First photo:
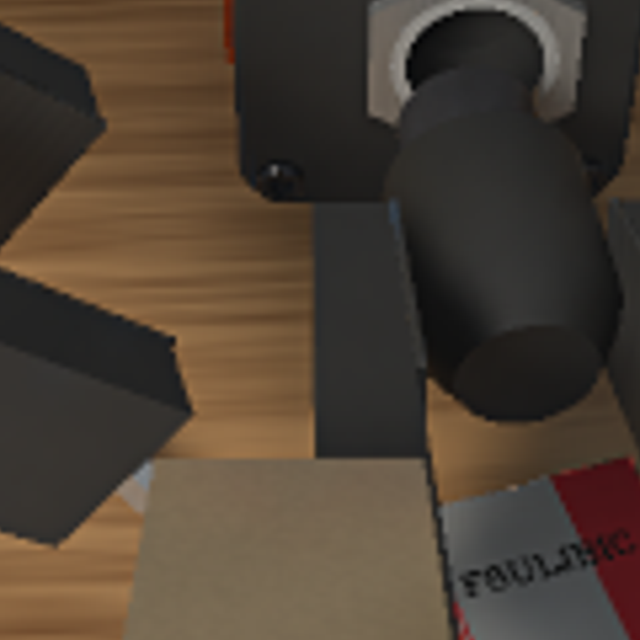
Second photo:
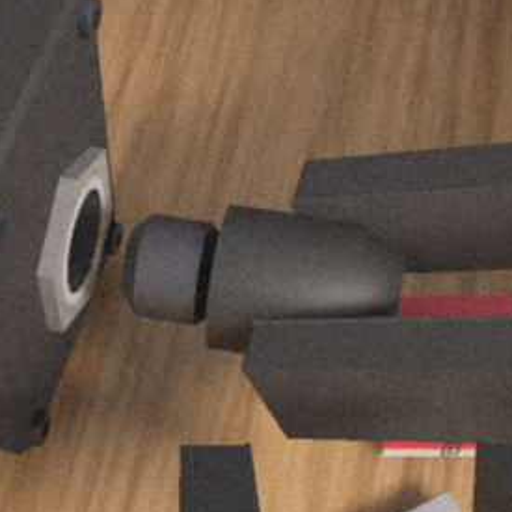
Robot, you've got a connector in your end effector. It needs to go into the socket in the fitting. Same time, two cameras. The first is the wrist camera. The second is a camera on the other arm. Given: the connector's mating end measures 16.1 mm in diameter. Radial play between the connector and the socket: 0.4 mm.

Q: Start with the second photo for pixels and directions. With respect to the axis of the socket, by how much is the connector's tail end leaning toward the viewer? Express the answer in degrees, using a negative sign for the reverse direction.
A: -2
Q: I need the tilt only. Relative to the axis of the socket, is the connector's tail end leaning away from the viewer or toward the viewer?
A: Away
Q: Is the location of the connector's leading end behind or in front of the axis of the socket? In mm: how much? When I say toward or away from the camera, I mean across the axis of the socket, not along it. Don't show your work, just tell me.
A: In front, 1.1 mm
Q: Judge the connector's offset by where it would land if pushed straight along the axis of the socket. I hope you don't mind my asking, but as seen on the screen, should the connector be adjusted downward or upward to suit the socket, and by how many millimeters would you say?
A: Upward, 1.8 mm
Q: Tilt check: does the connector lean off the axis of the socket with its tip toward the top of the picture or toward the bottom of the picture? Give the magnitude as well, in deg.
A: Down, 4 degrees
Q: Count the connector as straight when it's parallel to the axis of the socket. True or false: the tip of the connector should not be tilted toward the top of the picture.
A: False
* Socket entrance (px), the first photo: [475, 64]
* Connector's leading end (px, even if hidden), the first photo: [463, 109]
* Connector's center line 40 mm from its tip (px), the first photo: [526, 368]
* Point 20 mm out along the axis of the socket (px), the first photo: [491, 176]
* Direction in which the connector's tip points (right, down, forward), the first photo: [-0.06, -0.63, 0.78]
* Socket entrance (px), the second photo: [84, 241]
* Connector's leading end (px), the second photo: [130, 262]
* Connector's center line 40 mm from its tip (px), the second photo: [390, 303]
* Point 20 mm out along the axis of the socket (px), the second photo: [208, 268]
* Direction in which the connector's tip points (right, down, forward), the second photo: [-0.98, -0.16, 0.14]
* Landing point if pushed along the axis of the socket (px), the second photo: [80, 251]
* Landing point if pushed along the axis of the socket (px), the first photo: [457, 65]
